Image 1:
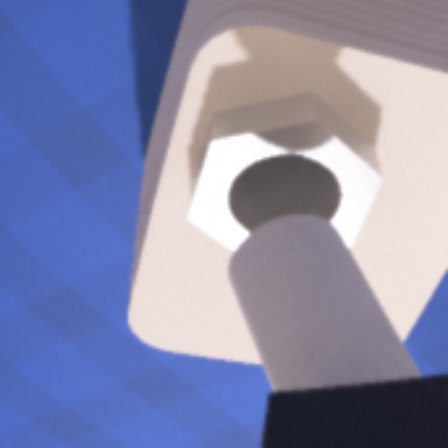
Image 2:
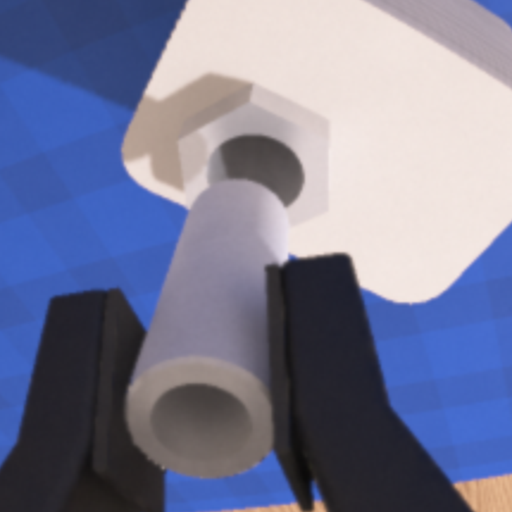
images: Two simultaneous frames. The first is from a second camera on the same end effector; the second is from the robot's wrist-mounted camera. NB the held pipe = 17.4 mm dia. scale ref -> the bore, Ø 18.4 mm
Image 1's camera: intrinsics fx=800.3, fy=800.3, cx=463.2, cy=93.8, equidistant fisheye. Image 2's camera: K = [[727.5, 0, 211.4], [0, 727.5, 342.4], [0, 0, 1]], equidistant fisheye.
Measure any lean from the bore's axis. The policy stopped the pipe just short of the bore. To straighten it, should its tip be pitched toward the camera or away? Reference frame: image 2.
Its tip should be pitched toward the camera.

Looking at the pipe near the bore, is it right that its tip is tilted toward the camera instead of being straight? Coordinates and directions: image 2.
No

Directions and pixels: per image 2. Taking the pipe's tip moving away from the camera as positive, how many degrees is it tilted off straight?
15°

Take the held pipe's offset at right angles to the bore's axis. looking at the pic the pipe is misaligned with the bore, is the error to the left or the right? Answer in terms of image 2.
to the left

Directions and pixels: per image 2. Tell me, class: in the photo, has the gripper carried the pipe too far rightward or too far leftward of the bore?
It has carried it too far leftward.

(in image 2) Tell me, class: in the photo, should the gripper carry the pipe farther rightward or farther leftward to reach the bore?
It should carry it farther rightward.
